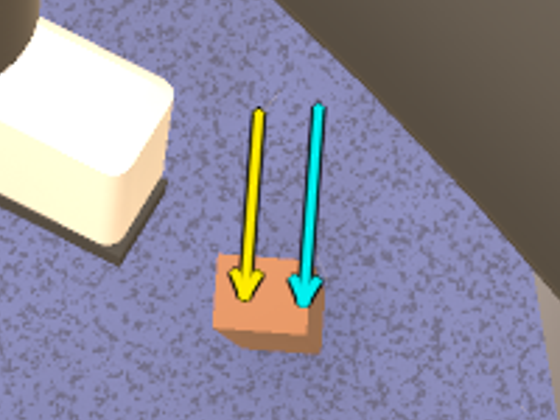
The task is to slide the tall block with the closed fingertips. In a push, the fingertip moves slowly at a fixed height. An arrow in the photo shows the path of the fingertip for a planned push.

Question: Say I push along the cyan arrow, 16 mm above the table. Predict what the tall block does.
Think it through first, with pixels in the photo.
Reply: The push goes from [318, 107] to [303, 302].
In the photo, it goes mostly down.
The center of mass is at [273, 308]. Projected to the push's height, it's at [280, 316].
The push's line passes right of the center of mass.
Pushing down, right of the center of mass, turns it clockwise.
Answer: It slides, and turns clockwise by about 20° (seen from above).
